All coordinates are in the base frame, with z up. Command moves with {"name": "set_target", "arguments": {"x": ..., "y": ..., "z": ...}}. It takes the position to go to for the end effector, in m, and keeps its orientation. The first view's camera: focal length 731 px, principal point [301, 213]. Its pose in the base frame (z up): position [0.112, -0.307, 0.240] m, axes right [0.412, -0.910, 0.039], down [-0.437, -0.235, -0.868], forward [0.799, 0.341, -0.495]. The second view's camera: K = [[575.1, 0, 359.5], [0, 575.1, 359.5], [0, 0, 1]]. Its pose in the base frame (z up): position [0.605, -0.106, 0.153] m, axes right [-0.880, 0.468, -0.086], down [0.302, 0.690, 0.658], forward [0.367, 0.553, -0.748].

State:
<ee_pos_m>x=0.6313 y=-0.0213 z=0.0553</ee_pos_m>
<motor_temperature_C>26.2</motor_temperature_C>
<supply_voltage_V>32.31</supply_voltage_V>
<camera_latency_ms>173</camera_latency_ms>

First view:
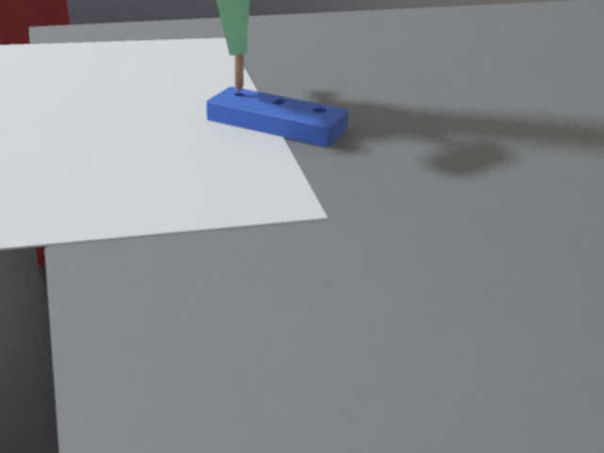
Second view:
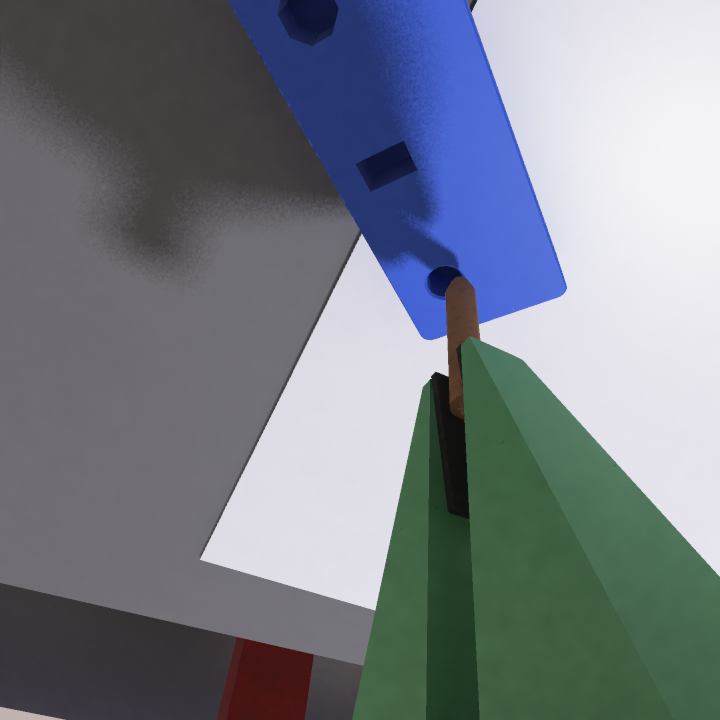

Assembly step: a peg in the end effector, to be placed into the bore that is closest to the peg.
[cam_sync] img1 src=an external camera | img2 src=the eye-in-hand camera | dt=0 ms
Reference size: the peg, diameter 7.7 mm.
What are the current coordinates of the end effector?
x=0.6313 y=-0.0213 z=0.0553
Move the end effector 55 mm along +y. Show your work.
Now at x=0.6313 y=-0.0213 z=0.0553
Move by x=0.0000 y=0.0550 z=0.0000
x: 0.6313 + 0.0000 = 0.6313
y: -0.0213 + 0.0550 = 0.0337
z: 0.0553 + 0.0000 = 0.0553
Final answer: {"name": "set_target", "arguments": {"x": 0.6313, "y": 0.0337, "z": 0.0553}}
